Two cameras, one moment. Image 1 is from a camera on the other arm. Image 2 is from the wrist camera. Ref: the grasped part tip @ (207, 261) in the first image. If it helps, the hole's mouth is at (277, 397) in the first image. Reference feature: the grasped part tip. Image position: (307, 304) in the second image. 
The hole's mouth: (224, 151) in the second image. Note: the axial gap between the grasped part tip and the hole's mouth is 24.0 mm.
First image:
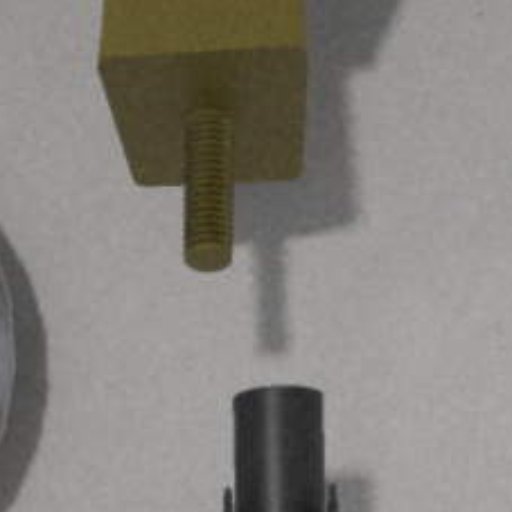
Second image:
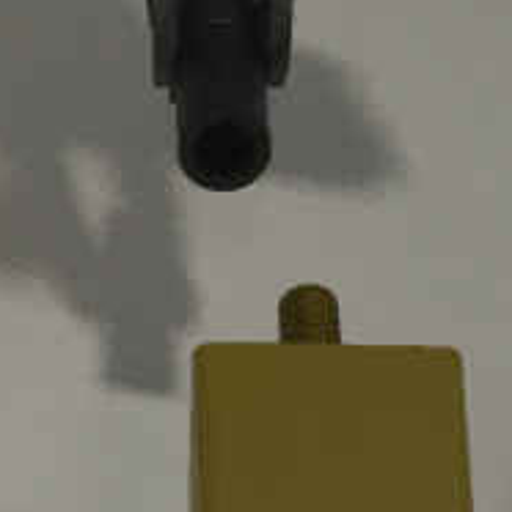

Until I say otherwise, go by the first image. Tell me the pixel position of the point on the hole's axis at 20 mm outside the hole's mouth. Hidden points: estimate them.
(274, 261)
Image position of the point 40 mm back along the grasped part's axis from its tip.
(211, 25)
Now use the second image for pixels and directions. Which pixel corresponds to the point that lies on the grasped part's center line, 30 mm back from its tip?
(318, 481)
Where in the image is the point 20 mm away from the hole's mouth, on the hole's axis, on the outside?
(229, 238)
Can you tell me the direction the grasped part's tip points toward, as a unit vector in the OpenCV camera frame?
[0.03, -0.82, 0.58]
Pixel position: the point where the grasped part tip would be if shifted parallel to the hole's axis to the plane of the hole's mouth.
(295, 198)
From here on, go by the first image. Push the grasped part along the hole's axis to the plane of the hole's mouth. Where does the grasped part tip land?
(210, 412)
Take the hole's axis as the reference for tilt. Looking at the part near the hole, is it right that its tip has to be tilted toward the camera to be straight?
No
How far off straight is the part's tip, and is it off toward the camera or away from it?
4°, toward the camera
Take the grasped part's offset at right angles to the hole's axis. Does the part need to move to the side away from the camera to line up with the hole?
No
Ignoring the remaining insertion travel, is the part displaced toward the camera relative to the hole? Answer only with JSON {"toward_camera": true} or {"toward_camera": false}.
{"toward_camera": false}
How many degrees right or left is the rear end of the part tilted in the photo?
2° right.
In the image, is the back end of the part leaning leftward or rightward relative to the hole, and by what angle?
Rightward, 2°
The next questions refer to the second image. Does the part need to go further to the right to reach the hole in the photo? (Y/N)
N
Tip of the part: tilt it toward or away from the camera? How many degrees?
Away, 4°
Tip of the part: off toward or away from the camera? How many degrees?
Toward, 4°
